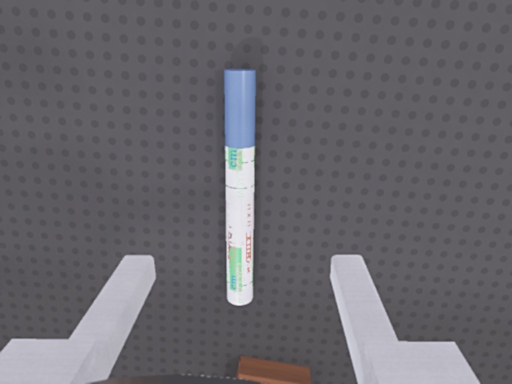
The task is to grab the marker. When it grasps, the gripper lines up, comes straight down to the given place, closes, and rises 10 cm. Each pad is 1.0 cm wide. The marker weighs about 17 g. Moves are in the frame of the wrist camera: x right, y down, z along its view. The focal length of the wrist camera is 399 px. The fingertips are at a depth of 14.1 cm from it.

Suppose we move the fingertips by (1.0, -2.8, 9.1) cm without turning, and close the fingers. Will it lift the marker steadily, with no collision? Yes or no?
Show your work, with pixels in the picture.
Open fingertips: (212, 190) and (319, 189)
Their height above the table: 0.6 cm
Way in: clear.
The fingers overlap it by 1.0 cm from their tips.
Width at the pads: 1.5 cm
Once gripped, the pads press on it head-on.
Weight: about 17 g
Center of mass: (239, 195), 0.3 cm horizontally from the middle of where it's gripped
The pads can hold that.
Answer: Yes

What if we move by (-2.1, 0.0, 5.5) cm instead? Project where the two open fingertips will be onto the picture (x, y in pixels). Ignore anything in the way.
(141, 246) and (267, 246)

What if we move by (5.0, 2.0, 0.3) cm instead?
(294, 319) and (468, 320)

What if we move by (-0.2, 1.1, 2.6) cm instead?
(166, 281) and (314, 281)

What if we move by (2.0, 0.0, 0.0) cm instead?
(212, 266) and (388, 266)
